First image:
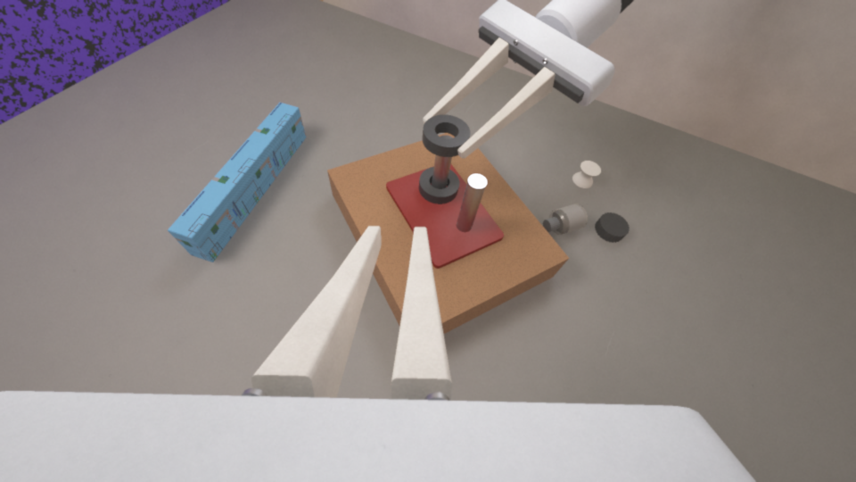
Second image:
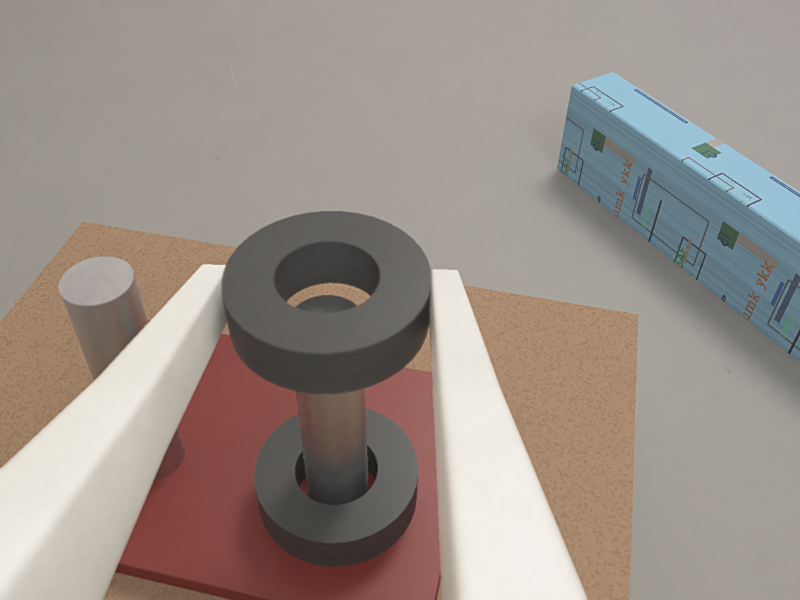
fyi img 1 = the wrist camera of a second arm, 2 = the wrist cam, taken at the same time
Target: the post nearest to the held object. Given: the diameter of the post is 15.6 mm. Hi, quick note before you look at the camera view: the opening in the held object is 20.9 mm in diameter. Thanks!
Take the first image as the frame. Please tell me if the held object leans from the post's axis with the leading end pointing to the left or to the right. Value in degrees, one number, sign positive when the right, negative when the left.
0

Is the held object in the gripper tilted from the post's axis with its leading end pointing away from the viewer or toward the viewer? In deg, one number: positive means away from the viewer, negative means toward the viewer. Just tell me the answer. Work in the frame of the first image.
0
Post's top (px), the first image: [446, 141]
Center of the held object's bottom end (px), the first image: [445, 140]
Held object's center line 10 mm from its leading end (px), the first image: [446, 131]
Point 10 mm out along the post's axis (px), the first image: [447, 132]
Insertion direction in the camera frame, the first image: [-0.09, 0.53, 0.84]
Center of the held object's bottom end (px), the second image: [329, 317]
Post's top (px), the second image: [325, 321]
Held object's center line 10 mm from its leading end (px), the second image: [327, 282]
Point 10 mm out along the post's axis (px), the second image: [323, 285]
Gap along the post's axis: 0.2 mm
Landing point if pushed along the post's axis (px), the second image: [330, 318]
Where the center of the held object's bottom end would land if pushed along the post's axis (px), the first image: [445, 140]

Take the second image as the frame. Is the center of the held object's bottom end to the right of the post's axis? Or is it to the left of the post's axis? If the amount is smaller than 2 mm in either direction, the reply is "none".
none

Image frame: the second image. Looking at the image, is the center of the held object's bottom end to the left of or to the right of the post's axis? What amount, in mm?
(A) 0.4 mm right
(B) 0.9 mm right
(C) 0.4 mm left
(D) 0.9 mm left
B

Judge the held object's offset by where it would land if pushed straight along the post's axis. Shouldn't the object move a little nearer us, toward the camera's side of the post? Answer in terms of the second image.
Yes
